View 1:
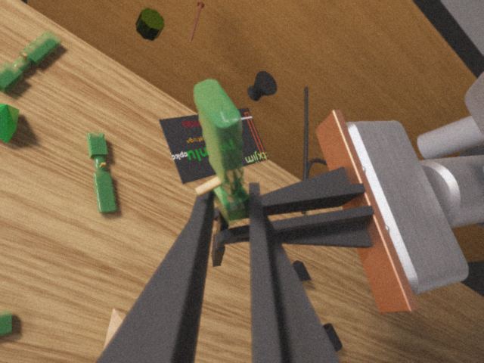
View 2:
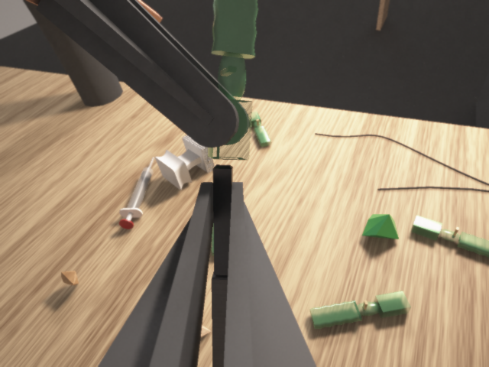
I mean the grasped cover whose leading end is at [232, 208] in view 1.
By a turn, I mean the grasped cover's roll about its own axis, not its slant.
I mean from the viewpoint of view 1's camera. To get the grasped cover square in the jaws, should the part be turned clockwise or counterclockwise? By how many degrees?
Clockwise, 30 deg
